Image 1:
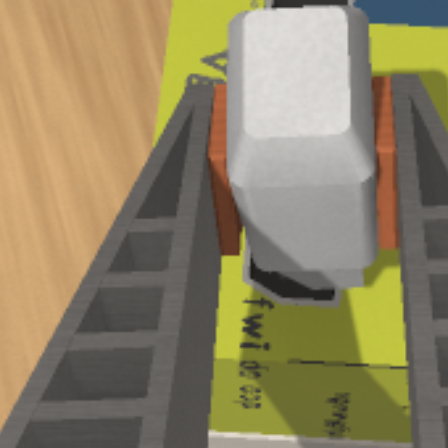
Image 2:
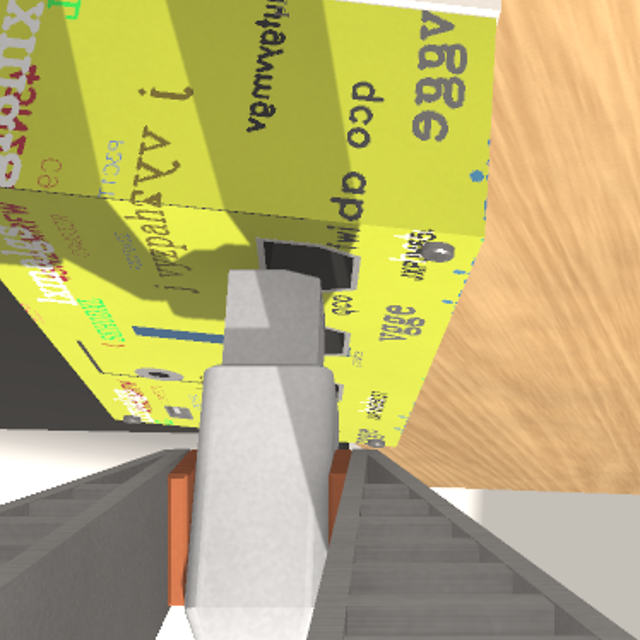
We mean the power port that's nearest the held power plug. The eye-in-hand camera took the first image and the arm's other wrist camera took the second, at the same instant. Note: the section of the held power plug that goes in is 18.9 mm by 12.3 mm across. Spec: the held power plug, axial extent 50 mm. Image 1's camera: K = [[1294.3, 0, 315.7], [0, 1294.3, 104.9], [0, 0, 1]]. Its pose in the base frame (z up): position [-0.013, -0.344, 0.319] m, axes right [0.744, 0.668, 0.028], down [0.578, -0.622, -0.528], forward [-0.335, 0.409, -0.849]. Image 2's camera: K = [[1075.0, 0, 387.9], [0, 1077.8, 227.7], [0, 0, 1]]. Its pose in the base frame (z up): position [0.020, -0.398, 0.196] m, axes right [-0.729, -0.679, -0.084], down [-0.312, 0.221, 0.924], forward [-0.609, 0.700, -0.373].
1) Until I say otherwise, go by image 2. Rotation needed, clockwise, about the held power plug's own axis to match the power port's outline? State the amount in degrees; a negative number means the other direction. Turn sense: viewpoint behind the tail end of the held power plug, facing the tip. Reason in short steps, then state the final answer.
Across its tip, its midline runs from [237, 296] to [322, 296]
Matched to the power port, that would run from [237, 295] to [322, 298]
So it's rolled about 4° counterclockwise
Final answer: 4
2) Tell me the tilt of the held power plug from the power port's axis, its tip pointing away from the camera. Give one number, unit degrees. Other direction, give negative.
7
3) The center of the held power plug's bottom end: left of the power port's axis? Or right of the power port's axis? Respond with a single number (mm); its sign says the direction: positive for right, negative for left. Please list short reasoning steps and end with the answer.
Tip at [280, 296], power port at [308, 268]
Gap along the axis ≈ 4.8 mm
Pushed straight in, it lands at [284, 265]
Its miss has a component of 24.9 px left
Scale that way ≈ 6.85 px/mm
Offset = 24.9 / 6.85 = 3.6 mm
Final answer: -3.6
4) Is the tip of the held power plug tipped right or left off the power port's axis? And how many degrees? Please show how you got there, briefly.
Tip at [280, 296]
30 mm back along its center line: [269, 505]
If it were straight, that would be at [253, 509]
The difference has a component of 15.9 px right
At about 7.55 px/mm, that's 15.9 / 7.55 = 2.1 mm
Its tail end leans asin(2.1 / 30) = 4° that way, so its tip points left
Final answer: left, 4°
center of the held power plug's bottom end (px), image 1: [319, 227]
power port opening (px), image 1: [294, 239]
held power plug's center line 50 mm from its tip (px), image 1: [296, 72]
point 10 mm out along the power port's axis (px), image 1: [295, 208]
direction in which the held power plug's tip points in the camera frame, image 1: [0.05, 0.43, 0.90]
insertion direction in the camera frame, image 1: [-0.03, 0.53, 0.85]
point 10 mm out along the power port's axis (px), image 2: [301, 334]
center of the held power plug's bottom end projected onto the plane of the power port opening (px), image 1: [318, 242]
